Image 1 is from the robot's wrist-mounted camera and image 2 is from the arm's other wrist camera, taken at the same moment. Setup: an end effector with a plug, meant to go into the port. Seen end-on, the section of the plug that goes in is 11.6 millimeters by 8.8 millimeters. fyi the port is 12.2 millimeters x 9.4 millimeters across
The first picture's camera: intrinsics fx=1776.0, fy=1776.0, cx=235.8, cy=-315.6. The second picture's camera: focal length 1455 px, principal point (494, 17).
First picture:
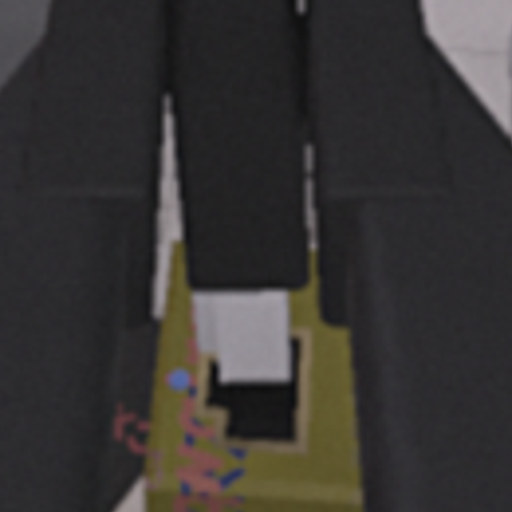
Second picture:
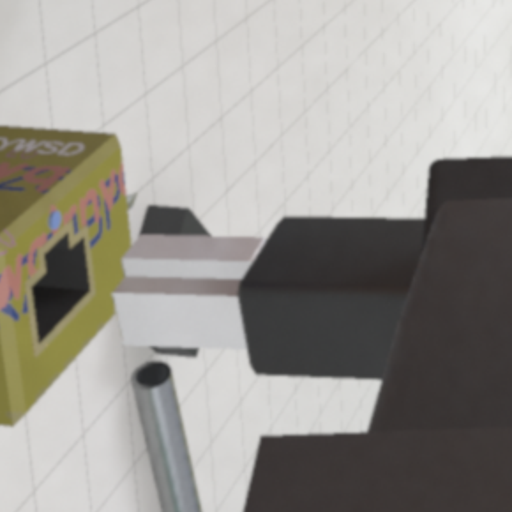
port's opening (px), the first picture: (263, 387)
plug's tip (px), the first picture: (255, 330)
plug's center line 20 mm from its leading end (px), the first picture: (246, 190)
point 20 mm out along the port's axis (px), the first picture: (267, 259)
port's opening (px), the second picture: (61, 288)
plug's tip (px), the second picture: (138, 289)
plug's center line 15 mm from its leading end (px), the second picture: (266, 293)
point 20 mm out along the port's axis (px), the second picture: (228, 305)
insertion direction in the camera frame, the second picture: [-0.98, -0.05, 0.20]
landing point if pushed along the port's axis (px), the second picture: (59, 282)
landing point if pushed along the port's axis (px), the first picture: (253, 389)

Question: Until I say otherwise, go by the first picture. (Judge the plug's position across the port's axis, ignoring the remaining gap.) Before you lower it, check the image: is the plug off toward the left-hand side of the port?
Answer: Yes

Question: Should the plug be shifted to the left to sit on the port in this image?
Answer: No

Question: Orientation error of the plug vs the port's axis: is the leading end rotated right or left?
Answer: right

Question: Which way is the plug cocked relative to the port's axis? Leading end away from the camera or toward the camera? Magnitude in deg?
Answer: 1° toward

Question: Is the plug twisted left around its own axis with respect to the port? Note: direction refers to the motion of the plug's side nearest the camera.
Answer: no

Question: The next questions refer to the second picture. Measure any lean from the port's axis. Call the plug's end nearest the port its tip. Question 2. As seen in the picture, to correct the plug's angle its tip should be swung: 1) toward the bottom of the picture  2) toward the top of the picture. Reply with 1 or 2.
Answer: 2
